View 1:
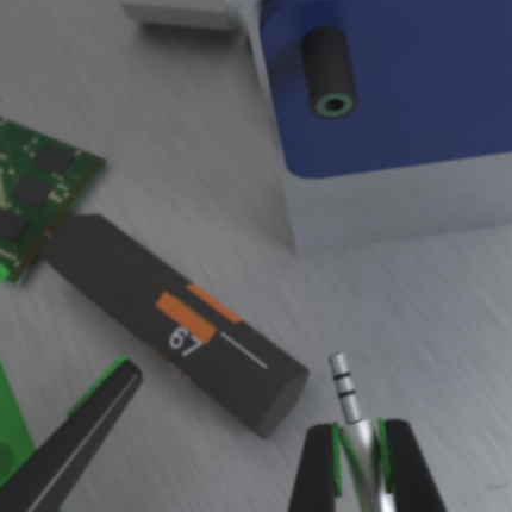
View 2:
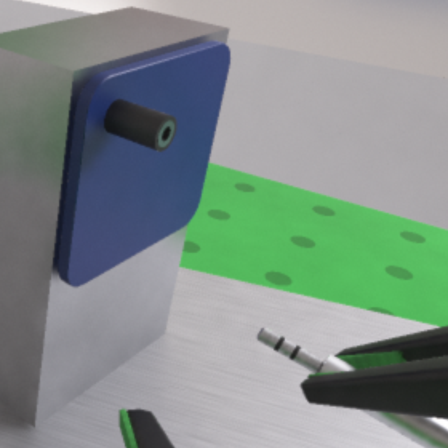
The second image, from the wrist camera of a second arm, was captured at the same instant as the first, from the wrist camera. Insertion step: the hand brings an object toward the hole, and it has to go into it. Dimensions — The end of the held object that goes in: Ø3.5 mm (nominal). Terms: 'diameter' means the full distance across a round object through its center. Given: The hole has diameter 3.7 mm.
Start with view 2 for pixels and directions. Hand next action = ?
Swing the object's tail end 4° toward the top of the picture and 11° toward the viewer, pivoting on its leading end. Shift the object 33.3 mm toward the top of the picture and 12.1 mm toward the viewer. Then guide it straight in.
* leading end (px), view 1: [335, 353]
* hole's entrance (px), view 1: [334, 105]
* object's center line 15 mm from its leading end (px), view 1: [356, 429]
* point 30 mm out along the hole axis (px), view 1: [359, 254]
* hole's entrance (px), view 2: [166, 133]
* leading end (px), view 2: [259, 332]
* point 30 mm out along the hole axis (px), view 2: [288, 176]
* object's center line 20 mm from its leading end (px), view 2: [349, 384]
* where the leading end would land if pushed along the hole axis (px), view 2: [129, 265]
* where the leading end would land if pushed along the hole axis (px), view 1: [314, 202]

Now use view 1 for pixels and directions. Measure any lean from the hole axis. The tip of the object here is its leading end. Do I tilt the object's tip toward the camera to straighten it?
No.

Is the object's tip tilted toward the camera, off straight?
Yes.
